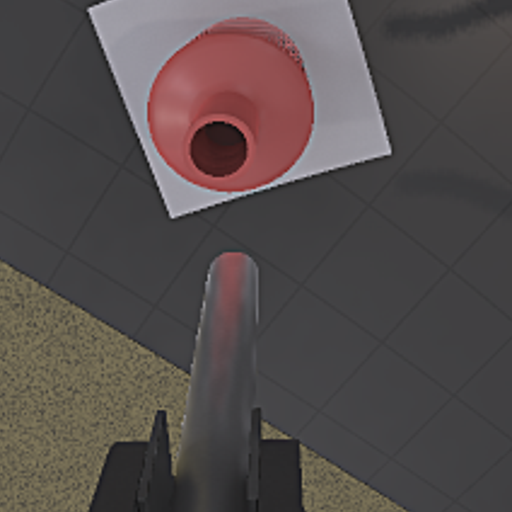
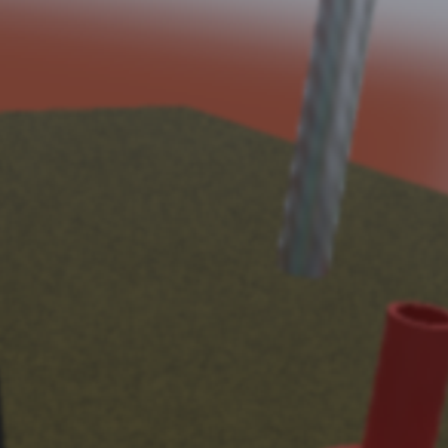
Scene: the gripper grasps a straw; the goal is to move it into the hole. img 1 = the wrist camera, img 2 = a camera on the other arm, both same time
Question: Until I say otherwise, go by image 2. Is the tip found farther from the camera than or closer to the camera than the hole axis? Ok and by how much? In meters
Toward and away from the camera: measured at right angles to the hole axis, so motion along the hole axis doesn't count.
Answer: closer, 0.0034 m
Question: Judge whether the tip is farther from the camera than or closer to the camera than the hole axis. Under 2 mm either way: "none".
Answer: closer
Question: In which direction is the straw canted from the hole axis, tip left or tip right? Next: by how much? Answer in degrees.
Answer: 0 deg
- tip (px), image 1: x=233, y=275
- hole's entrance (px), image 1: x=218, y=149
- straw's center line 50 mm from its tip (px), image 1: x=221, y=398
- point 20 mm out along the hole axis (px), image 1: x=210, y=173
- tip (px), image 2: x=302, y=268
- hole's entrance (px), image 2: x=424, y=314
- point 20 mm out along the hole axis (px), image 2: x=443, y=220
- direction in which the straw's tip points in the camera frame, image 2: [-0.16, 0.95, 0.28]
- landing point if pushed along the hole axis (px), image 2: x=297, y=296
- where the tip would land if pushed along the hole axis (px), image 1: x=235, y=264
